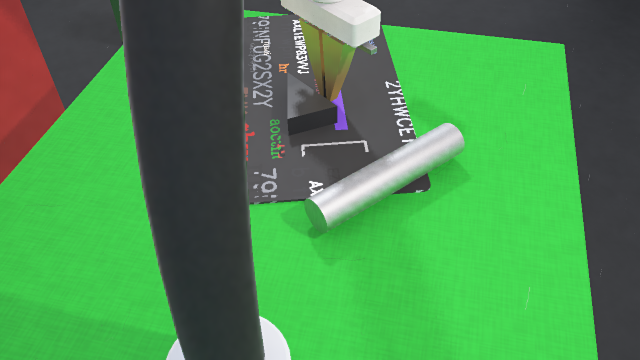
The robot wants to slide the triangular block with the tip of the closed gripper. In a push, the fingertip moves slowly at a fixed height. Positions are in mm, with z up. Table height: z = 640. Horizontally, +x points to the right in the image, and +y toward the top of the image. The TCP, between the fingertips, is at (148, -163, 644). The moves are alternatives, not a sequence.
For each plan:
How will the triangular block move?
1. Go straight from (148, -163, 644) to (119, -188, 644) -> It slides along with almost no turn.
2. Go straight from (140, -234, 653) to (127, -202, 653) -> It slides along with almost no turn.
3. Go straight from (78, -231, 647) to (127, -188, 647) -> It slides, and turns counterclockwise by about 35° (seen from above).
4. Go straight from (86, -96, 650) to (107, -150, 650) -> It slides along with almost no turn.
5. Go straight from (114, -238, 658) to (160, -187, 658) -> It slides, and turns counterclockwise by about 20° (seen from above).
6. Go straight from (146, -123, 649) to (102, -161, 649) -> It slides, and turns counterclockwise by about 25° (seen from above).
